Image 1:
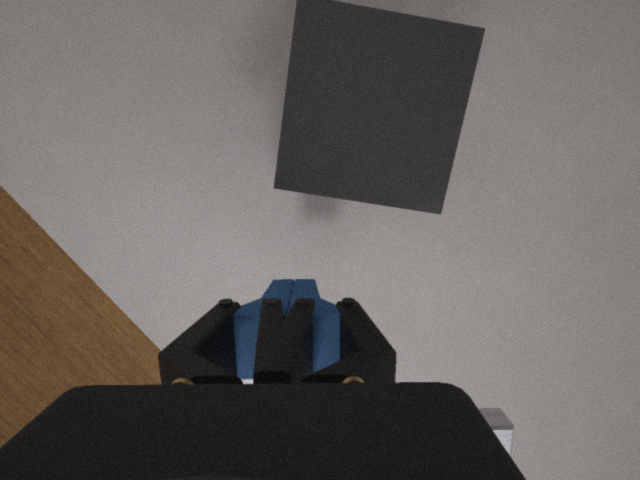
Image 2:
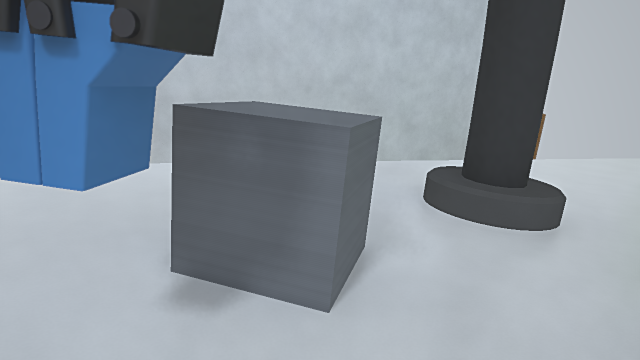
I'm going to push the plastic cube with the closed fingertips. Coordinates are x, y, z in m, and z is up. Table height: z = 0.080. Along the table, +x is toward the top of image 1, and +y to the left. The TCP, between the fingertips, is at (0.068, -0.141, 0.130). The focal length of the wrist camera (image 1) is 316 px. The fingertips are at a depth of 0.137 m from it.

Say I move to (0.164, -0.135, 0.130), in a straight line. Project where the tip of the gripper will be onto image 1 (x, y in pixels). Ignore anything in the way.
(273, 61)

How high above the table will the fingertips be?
0.050 m

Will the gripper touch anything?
Yes

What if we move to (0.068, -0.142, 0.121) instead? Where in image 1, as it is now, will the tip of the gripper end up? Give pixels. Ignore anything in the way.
(297, 297)

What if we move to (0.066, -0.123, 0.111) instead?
(260, 293)

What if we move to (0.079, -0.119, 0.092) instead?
(257, 257)
